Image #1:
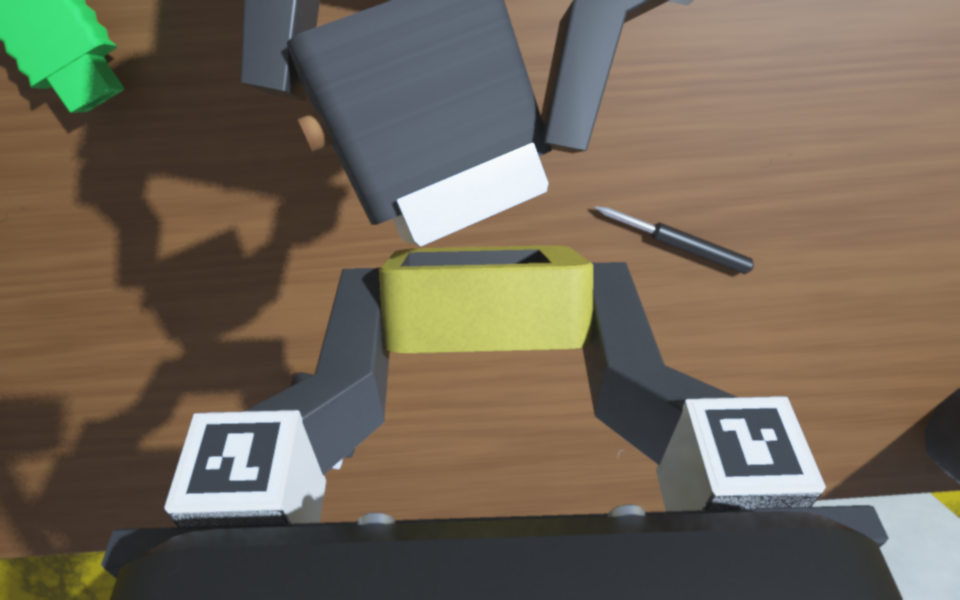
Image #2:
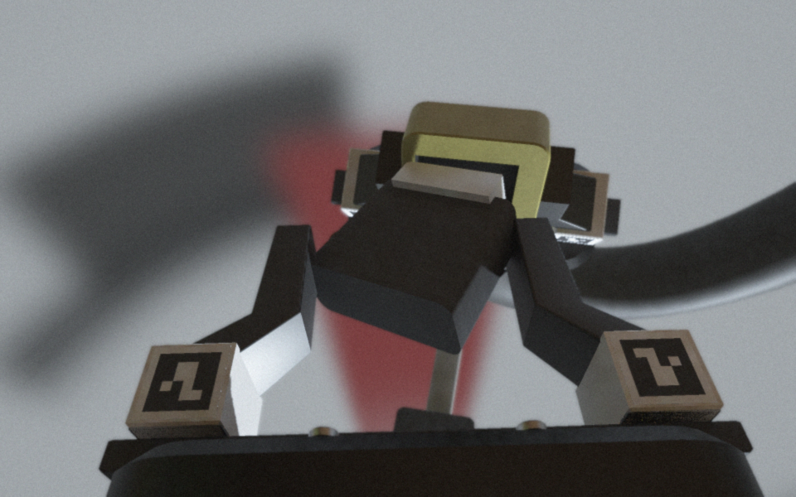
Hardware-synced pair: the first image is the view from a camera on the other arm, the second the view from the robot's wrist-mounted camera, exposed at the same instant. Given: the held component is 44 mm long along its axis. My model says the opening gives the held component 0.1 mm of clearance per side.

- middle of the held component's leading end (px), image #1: (472,218)
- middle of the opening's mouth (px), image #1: (475,257)
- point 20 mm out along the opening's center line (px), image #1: (473,160)
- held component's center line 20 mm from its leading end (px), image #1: (436,128)
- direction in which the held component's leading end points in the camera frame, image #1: [0.37, 0.90, 0.21]
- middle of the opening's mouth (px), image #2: (463,189)
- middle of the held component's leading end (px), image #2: (460,197)
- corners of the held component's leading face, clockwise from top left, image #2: (411,161), (502,174), (509,233), (425,216)
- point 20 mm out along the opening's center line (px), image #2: (456,236)
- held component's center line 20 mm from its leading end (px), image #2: (426,242)
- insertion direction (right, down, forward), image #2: [0.18, -0.73, 0.66]
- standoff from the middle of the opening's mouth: 8 mm
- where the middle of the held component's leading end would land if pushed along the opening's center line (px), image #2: (463,179)
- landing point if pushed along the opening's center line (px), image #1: (473,255)
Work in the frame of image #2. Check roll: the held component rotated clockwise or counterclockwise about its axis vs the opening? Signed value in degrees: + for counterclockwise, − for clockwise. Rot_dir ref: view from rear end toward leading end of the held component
+14
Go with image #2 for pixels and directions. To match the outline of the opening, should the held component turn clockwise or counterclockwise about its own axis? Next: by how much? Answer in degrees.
14° clockwise
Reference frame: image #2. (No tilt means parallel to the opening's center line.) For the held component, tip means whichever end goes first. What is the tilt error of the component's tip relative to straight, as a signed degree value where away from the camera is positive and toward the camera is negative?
-2°
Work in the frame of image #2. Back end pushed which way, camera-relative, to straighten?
Toward the camera.
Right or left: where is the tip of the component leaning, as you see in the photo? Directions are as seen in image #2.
right
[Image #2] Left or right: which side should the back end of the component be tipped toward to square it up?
Right
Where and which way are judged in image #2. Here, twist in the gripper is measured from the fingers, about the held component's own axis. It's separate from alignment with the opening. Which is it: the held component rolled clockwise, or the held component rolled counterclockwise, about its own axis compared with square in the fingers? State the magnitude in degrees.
14° counterclockwise
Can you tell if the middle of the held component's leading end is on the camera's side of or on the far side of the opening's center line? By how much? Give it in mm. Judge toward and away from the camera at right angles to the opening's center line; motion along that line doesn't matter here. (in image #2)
4 mm to the camera's side
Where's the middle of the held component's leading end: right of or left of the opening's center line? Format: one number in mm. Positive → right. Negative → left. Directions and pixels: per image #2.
-1
